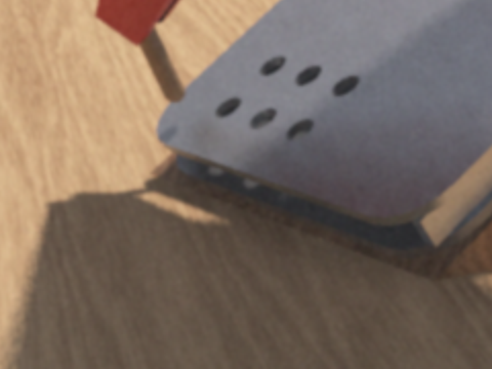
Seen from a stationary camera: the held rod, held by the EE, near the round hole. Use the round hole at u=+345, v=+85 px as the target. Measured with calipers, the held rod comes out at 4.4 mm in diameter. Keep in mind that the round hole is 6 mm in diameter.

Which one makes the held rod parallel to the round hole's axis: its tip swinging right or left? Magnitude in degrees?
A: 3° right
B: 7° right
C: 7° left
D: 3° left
B
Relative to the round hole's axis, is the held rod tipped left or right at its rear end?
right
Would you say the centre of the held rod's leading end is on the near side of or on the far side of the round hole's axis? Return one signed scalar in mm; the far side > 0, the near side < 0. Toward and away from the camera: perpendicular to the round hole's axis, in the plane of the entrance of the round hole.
26.0
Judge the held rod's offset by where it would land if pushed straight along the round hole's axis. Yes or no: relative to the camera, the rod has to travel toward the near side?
Yes
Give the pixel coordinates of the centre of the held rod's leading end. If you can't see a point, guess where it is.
(179, 101)
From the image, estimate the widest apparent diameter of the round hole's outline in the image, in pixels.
32
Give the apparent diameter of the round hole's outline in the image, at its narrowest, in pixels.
15
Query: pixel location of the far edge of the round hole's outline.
(341, 79)
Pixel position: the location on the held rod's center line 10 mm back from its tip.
(157, 57)
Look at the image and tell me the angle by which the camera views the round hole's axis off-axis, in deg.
62
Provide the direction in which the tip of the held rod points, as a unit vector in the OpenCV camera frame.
[0.40, 0.84, 0.37]
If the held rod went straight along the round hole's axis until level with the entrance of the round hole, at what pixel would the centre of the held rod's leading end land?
(187, 114)
